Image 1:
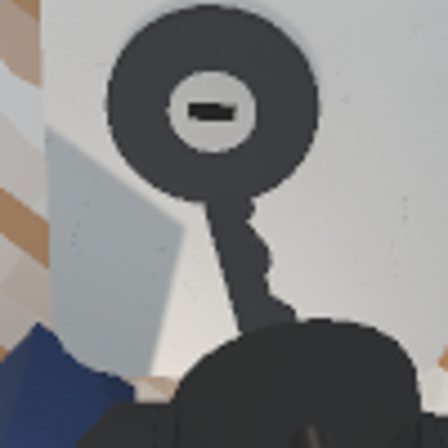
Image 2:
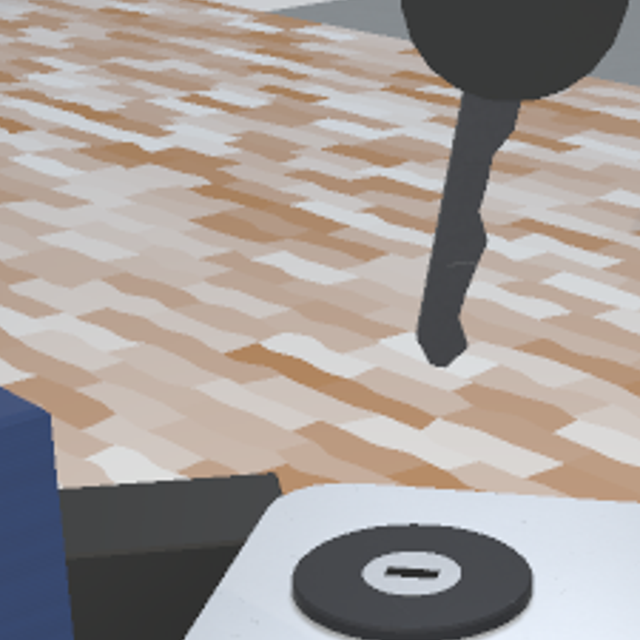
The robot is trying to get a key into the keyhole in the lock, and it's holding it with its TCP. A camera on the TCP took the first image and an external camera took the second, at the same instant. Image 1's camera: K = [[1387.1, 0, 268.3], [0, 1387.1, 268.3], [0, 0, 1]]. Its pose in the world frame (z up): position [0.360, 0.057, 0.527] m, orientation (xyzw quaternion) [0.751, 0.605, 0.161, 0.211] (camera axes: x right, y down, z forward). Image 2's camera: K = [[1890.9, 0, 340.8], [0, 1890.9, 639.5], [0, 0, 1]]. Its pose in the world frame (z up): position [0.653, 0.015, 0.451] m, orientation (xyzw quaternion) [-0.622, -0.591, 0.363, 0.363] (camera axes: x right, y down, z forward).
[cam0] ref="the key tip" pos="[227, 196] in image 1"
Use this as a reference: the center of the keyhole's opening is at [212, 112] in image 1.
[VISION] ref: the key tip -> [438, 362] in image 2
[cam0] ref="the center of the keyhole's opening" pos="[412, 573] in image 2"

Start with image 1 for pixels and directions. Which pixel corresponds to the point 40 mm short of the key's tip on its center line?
[286, 381]
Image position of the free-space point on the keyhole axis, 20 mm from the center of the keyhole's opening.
[205, 175]
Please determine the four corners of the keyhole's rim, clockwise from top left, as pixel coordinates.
[188, 102], [236, 104], [235, 121], [188, 119]
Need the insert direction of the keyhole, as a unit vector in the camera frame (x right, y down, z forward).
[0.01, -0.51, 0.86]
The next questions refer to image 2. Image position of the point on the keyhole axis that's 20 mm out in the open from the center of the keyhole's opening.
[411, 425]
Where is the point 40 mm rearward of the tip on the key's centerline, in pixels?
[506, 25]
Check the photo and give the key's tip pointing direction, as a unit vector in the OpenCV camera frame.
[-0.16, 0.85, 0.50]
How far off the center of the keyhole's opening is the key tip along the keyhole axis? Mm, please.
28 mm
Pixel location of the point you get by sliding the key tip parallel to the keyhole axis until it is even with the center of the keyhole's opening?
[438, 571]
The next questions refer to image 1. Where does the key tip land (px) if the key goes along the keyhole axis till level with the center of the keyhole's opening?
[234, 105]
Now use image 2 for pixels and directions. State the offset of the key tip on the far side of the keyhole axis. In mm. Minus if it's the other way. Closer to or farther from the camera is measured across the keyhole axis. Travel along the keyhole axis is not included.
1
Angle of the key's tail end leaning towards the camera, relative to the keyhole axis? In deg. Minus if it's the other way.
2.1
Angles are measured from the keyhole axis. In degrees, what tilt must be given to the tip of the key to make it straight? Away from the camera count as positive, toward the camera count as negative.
-2.1°
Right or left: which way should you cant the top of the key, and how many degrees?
Left, 10.7 degrees
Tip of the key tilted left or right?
Left
